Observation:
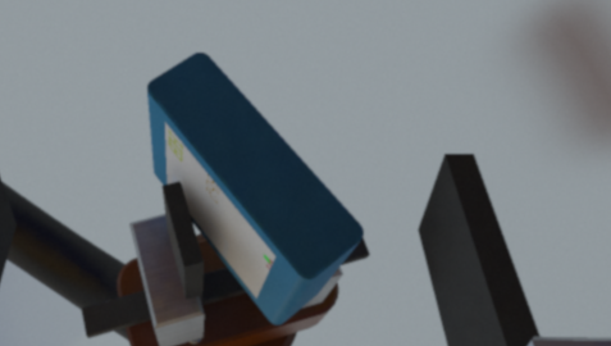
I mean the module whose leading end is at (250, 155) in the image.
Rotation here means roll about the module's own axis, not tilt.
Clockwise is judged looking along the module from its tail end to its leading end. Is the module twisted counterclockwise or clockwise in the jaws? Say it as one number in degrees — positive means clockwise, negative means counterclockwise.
22
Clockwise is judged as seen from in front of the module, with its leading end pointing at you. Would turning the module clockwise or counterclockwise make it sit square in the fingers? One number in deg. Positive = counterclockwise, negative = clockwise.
-22
